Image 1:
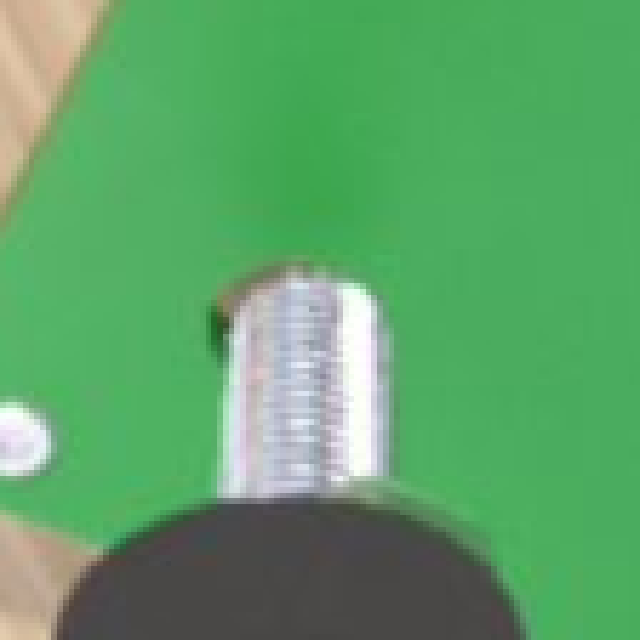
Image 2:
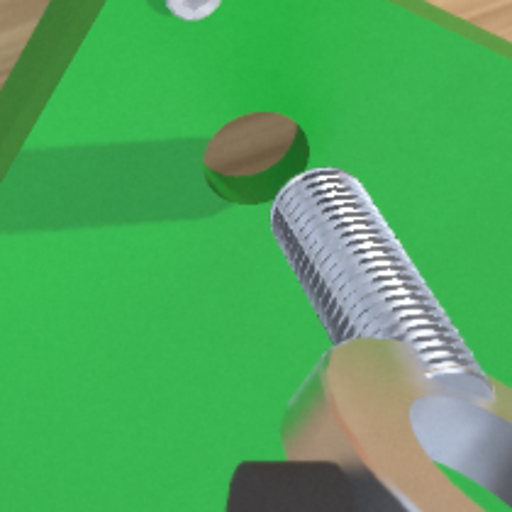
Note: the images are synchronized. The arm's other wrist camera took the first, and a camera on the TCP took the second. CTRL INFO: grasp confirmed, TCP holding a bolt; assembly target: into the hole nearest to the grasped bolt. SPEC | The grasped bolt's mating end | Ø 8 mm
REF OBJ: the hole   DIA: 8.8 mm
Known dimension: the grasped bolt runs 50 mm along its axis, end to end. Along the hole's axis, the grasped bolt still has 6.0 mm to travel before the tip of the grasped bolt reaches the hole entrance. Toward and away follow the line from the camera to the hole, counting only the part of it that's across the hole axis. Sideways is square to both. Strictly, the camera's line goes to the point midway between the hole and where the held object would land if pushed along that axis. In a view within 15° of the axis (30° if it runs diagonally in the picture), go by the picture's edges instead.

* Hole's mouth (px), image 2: [256, 159]
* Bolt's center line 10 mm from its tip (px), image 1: [305, 441]
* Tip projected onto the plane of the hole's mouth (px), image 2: [299, 169]
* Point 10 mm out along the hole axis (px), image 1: [289, 439]
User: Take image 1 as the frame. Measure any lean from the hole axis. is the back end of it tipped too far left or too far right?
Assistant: left
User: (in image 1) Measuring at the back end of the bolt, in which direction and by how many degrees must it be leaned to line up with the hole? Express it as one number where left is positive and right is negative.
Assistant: -2°
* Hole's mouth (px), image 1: [289, 327]
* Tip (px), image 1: [309, 334]
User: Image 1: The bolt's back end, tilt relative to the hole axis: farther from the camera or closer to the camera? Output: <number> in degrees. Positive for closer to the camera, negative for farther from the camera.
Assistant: +4
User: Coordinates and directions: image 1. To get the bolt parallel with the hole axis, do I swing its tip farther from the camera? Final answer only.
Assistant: No
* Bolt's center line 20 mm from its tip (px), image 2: [399, 349]
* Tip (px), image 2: [316, 207]
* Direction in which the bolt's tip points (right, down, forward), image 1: [0.05, -0.45, 0.89]
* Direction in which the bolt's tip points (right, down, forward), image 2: [-0.10, -0.59, 0.80]
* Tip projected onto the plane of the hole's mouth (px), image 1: [308, 269]
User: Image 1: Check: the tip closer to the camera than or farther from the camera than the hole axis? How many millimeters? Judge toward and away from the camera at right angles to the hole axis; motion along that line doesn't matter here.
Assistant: 4 mm closer
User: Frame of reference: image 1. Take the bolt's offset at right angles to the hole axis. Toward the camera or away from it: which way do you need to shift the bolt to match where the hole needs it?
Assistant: Away
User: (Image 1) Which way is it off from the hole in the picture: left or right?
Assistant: Right
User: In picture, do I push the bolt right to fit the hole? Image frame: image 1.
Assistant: No
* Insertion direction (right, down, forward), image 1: [0.02, -0.50, 0.86]
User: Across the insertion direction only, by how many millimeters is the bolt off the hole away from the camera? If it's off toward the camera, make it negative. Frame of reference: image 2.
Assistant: +3 mm
